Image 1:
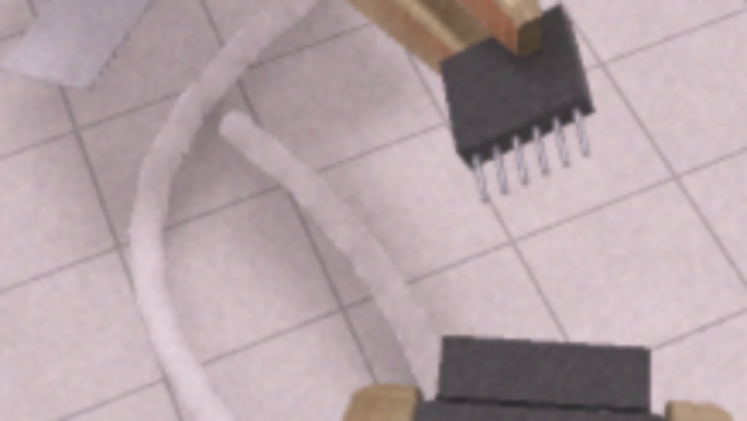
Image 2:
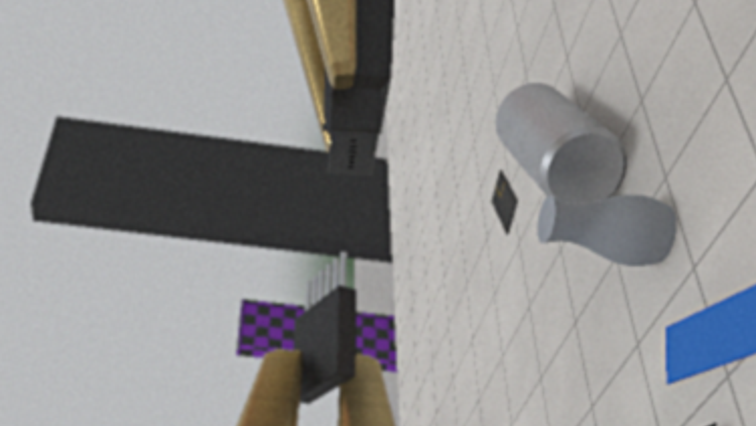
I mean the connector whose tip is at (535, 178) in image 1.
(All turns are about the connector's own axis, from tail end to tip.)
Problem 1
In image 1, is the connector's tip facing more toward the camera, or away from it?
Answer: Toward
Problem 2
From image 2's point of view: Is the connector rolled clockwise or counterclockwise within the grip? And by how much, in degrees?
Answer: Clockwise, 27°
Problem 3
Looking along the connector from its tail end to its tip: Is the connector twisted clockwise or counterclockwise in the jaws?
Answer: Clockwise
